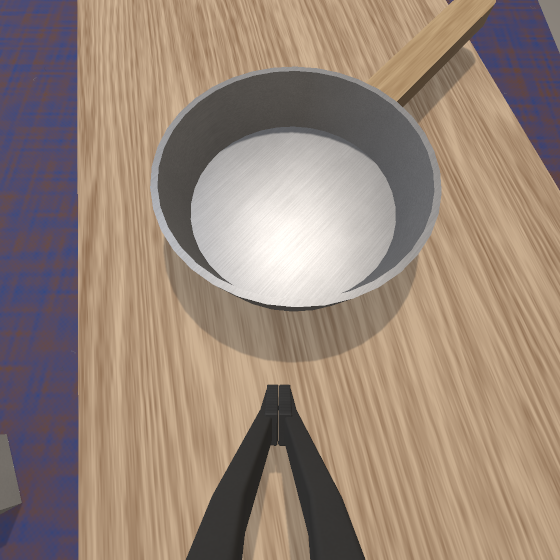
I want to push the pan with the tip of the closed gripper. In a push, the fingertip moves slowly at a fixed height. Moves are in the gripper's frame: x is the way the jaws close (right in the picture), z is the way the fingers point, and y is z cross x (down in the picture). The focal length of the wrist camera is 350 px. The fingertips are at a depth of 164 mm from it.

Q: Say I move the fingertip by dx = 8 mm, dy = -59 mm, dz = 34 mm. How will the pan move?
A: It slides along with almost no turn.
